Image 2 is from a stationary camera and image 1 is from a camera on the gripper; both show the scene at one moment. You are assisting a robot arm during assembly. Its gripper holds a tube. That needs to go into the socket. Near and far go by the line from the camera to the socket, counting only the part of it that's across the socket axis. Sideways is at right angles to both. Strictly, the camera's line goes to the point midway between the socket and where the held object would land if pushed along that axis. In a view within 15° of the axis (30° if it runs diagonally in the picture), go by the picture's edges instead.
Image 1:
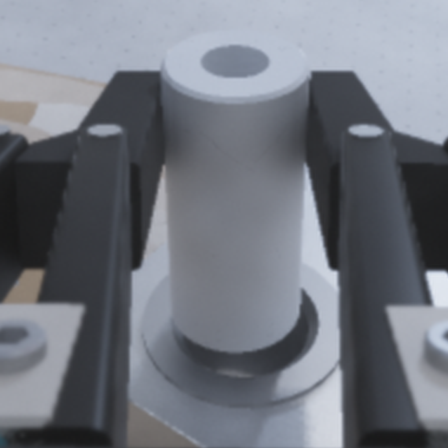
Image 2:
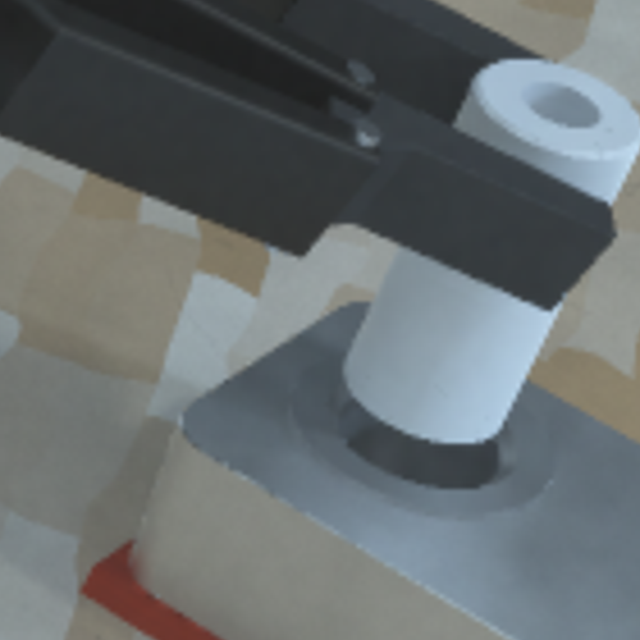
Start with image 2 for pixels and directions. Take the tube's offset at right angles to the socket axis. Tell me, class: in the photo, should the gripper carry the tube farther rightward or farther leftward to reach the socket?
It should carry it farther rightward.

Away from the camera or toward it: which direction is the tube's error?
Away from the camera.

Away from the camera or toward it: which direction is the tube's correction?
Toward the camera.
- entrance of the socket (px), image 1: (245, 319)
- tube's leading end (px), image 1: (235, 304)
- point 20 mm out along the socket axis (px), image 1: (245, 242)
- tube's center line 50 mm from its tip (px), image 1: (235, 80)
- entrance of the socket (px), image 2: (423, 429)
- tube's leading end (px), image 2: (423, 392)
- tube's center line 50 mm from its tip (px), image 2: (550, 126)
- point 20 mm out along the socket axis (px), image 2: (465, 326)
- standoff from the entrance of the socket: 5.6 mm
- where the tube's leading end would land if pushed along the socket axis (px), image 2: (412, 420)
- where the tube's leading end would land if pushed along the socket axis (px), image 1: (234, 324)

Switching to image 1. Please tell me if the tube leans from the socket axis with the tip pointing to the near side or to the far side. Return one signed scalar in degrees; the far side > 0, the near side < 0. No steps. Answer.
-3

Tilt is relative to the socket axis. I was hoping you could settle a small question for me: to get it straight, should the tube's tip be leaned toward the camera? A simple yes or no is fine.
No
